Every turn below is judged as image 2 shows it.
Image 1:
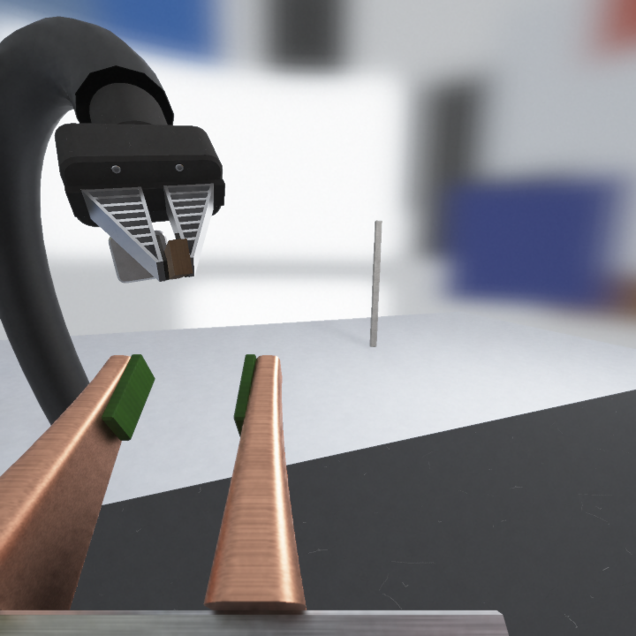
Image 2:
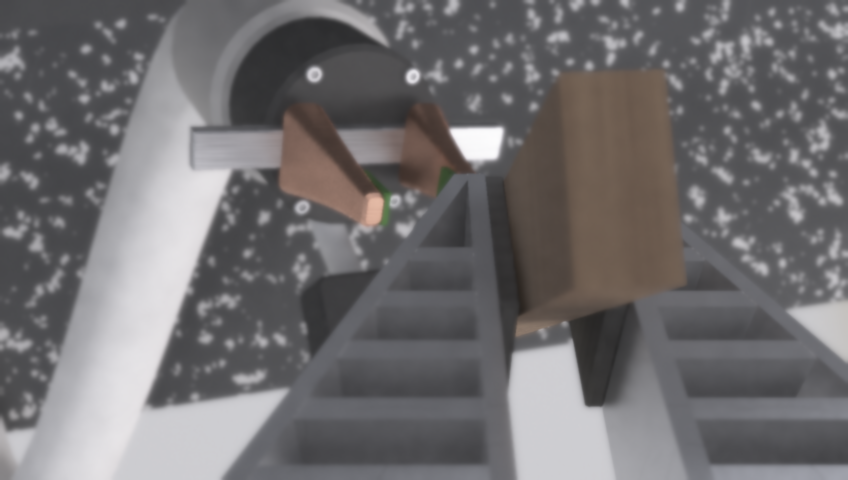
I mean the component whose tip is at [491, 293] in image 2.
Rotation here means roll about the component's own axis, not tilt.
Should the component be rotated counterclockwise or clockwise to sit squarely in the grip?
Clockwise
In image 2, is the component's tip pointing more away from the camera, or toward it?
Away
